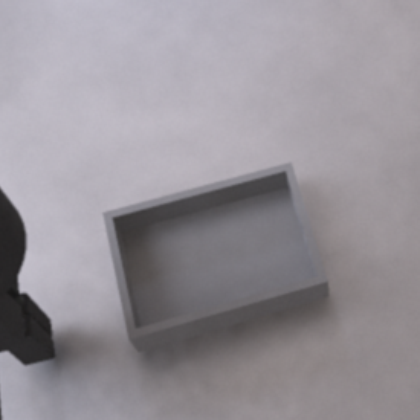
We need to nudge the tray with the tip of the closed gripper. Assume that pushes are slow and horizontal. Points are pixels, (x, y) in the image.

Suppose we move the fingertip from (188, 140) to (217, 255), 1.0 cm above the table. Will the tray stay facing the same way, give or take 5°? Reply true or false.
true
